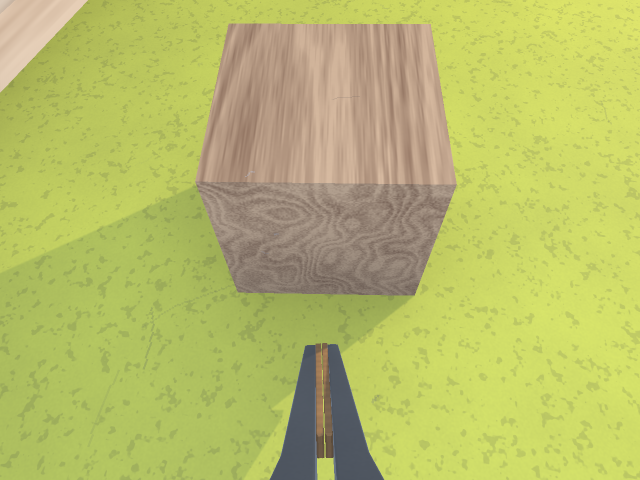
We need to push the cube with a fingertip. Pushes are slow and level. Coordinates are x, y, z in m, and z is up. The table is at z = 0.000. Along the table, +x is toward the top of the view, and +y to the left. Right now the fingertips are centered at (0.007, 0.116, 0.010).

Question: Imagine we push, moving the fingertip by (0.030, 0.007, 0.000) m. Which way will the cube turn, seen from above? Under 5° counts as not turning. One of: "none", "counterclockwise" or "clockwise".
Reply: clockwise
